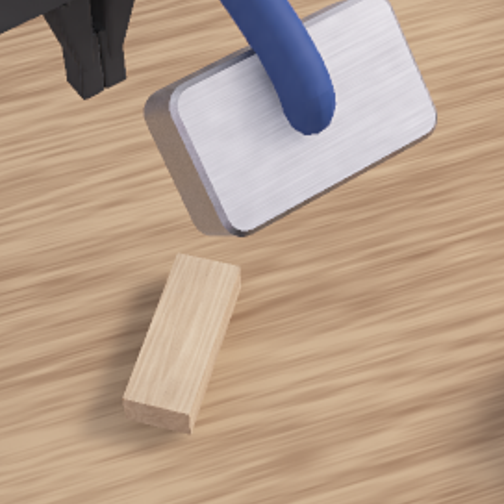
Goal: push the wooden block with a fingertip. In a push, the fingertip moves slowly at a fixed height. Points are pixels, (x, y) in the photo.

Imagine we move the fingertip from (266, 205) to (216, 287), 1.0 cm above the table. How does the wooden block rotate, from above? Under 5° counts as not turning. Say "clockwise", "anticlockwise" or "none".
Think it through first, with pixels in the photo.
In the photo, it goes mostly down.
The center of mass is at (184, 341).
The push's line passes through the center of mass.
Pushing down, through the center of mass, slides it with almost no turn.
Answer: none
